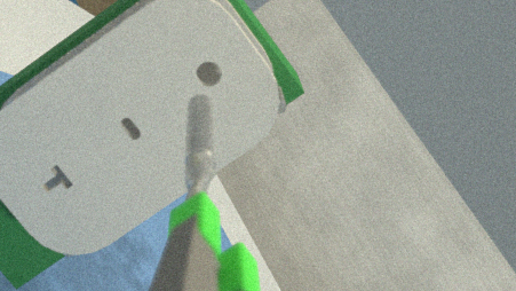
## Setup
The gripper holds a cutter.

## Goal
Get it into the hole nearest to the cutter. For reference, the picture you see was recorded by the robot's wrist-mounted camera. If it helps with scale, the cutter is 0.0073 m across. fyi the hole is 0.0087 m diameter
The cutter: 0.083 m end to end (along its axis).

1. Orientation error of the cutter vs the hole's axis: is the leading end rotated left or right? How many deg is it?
left, 0.7 degrees
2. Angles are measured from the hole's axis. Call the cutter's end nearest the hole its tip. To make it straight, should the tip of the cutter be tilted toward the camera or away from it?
The tip should be tilted 2.0° away from the camera.
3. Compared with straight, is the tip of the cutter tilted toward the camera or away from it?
The tip is tilted 2.0° toward the camera.
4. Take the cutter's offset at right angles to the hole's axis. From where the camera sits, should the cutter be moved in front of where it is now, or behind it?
behind
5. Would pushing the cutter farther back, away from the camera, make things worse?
No
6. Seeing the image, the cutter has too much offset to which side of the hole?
The left
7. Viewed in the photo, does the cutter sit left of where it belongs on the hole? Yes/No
Yes
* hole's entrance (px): (208, 74)
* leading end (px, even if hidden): (200, 105)
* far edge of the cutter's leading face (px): (200, 115)
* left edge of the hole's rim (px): (196, 73)
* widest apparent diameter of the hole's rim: 26 px
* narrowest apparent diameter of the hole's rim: 25 px
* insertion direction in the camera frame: [0.01, -0.20, 0.98]
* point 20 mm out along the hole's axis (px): (208, 93)
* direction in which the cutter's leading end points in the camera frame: [0.00, -0.23, 0.97]
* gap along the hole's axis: 41 mm
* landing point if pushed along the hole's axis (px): (202, 65)
